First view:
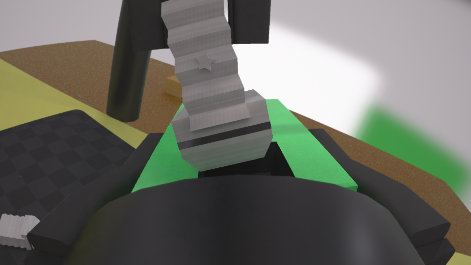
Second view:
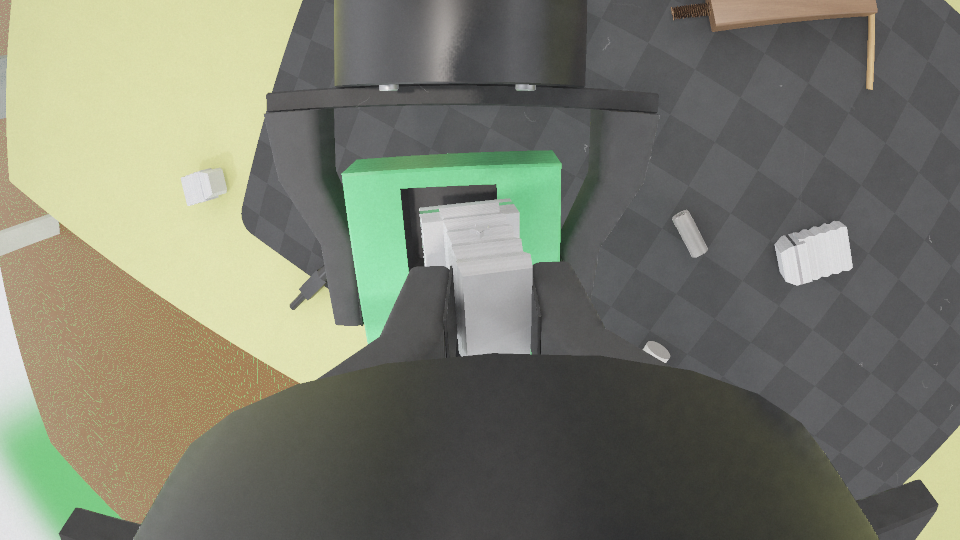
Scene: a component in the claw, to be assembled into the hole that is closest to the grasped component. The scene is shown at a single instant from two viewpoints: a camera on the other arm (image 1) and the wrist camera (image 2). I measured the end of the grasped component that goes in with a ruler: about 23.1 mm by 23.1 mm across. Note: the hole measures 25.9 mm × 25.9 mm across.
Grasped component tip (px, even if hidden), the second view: [463, 234]
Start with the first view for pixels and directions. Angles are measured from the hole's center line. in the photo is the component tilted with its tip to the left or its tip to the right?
right
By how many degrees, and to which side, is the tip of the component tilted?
11° to the right
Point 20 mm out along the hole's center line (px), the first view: [241, 94]
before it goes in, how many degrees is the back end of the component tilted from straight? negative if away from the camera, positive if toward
-4°
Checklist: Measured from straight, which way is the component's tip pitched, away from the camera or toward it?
The tip is pitched 4° toward the camera.
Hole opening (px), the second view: [451, 231]
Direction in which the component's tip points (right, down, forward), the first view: [0.22, 0.93, 0.28]
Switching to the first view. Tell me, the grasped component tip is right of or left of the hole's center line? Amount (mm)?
4 mm left
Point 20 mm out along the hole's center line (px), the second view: [446, 260]
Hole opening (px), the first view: [243, 160]
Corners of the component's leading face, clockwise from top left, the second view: [429, 208], [494, 201], [495, 259], [434, 266]
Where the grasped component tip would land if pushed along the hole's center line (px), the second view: [463, 231]
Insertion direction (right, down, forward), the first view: [0.03, 0.94, 0.35]
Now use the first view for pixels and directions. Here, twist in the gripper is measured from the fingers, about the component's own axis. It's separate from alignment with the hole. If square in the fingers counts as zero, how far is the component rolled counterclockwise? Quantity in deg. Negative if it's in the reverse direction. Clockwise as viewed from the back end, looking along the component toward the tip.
0
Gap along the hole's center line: 3 mm
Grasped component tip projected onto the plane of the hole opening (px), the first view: [231, 160]
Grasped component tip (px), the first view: [231, 153]
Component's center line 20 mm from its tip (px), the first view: [214, 86]
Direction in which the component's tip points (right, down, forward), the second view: [-0.19, -0.48, 0.86]
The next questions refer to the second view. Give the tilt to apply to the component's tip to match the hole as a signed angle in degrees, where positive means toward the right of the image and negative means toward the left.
+12°
